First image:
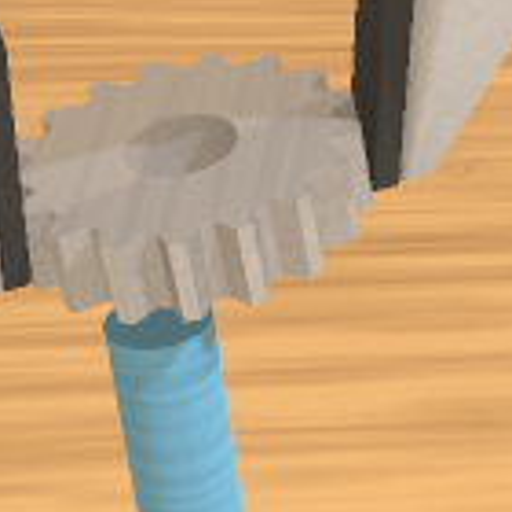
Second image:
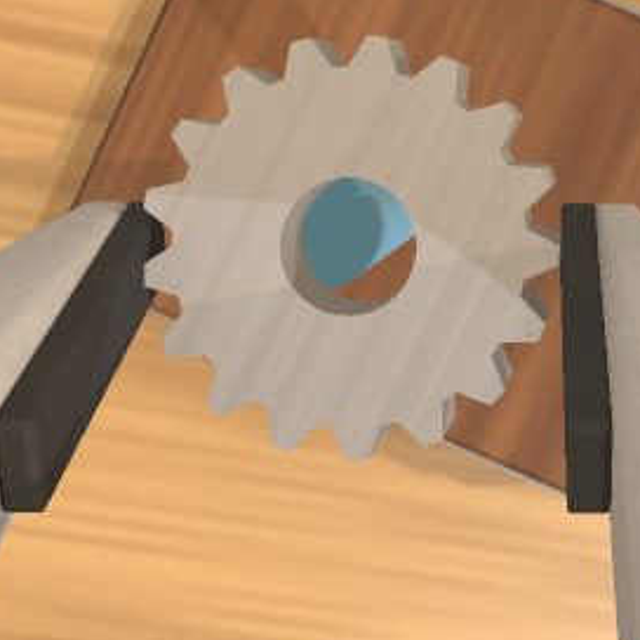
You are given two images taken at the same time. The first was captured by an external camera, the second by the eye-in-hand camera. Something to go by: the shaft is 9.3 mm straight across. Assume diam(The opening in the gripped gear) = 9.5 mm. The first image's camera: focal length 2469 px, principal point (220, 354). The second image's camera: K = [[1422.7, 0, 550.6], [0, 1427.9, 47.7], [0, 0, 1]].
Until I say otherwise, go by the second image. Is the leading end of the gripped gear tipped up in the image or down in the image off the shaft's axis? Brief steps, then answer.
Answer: Leading end at (366, 237)
10 mm back along its center line: (339, 250)
If it were straight, that would be at (348, 246)
The difference has a component of 4.0 px down in the image
At about 15.12 px/mm, that's 4.0 / 15.12 = 0.3 mm
Its back end leans asin(0.3 / 10) = 2° that way, so its leading end points up in the image
Final answer: up
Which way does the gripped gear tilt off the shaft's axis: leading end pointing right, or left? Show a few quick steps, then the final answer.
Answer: Leading end at (366, 237)
10 mm back along its center line: (339, 250)
If it were straight, that would be at (348, 246)
The difference has a component of 9.1 px left
At about 14.97 px/mm, that's 9.1 / 14.97 = 0.6 mm
Its back end leans asin(0.6 / 10) = 3° that way, so its leading end points right
Final answer: right
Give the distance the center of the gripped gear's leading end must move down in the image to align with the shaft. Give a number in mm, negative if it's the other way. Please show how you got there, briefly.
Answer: Leading end at (366, 237), shaft at (321, 230)
Gap along the axis ≈ 8.2 mm
Pushed straight on, it lands at (378, 230)
Its miss has a component of 0.1 px up in the image
Scale that way ≈ 12.68 px/mm
Offset = 0.1 / 12.68 = 0.0 mm
Final answer: 0.0
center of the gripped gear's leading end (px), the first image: (196, 219)
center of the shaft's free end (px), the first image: (157, 319)
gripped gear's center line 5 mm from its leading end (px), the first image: (184, 167)
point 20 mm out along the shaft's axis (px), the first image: (121, 104)
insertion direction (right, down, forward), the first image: [0.13, 0.83, 0.54]
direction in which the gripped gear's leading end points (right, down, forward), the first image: [0.18, 0.80, 0.57]
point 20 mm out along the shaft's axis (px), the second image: (275, 248)
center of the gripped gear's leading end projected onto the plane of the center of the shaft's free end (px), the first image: (209, 304)
